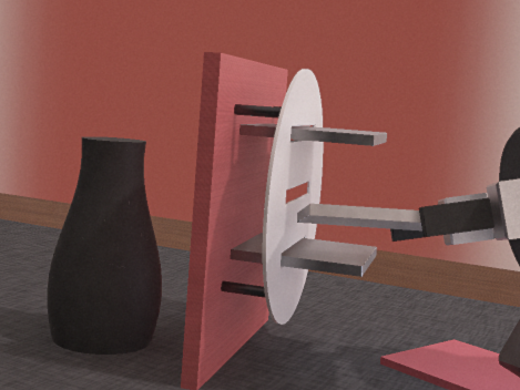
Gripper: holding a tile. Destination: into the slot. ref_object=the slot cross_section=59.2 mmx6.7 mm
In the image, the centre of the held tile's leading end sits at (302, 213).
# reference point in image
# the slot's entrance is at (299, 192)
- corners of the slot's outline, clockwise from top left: (286, 190), (310, 181), (309, 193), (285, 205)
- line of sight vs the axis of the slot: 79°
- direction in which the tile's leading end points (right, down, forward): [-1.00, -0.07, 0.02]
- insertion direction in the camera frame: [-0.95, -0.09, 0.30]
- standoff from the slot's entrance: 10 mm
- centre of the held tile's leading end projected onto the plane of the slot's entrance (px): (280, 211)
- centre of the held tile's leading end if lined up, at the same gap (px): (319, 194)
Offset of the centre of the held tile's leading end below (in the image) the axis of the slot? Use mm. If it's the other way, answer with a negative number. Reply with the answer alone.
10
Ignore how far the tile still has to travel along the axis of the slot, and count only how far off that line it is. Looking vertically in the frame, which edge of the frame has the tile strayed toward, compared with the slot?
The bottom edge
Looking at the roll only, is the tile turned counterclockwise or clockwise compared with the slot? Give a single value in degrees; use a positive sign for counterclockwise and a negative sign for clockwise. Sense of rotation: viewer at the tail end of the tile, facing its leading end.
-12
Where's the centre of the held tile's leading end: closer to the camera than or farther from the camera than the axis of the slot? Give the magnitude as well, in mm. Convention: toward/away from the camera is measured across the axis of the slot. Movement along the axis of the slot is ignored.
Can't tell exactly from this view: somewhere between 44 mm closer and 32 mm closer. I'd look again from closer, or from another side.
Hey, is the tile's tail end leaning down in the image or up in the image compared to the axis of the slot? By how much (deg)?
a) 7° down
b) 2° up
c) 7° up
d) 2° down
b
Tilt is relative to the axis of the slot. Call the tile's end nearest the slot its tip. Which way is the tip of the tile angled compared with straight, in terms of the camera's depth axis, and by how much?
Toward the camera, 16°
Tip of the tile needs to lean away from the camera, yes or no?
Yes
